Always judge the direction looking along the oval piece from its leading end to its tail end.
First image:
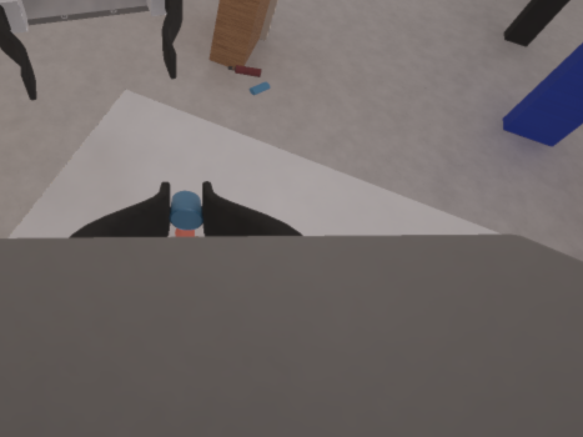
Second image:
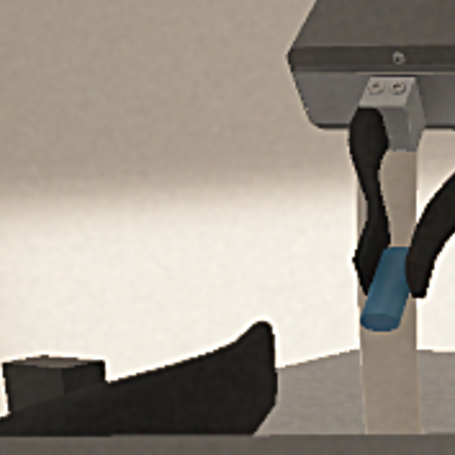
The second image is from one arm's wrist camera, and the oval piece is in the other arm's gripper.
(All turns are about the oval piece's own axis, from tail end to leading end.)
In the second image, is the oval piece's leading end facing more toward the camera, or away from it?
Toward
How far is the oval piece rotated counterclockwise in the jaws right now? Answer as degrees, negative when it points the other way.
+8
